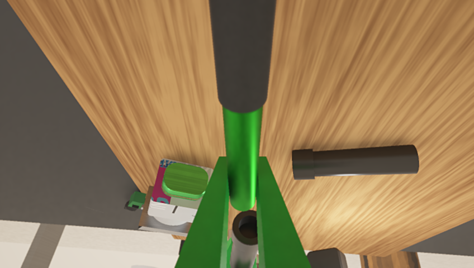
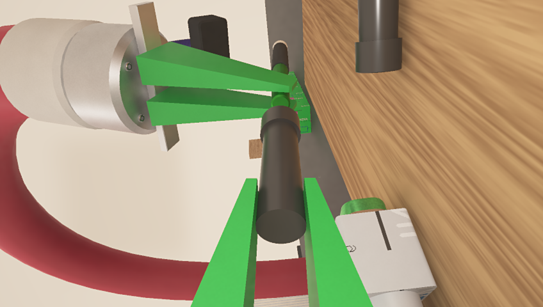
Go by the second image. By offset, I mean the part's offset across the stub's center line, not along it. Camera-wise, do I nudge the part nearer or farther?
farther

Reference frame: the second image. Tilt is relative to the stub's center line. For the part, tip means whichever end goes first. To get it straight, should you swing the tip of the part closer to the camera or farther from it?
farther

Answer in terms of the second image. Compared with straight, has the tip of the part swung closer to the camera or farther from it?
closer

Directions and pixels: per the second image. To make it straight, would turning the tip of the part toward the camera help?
No
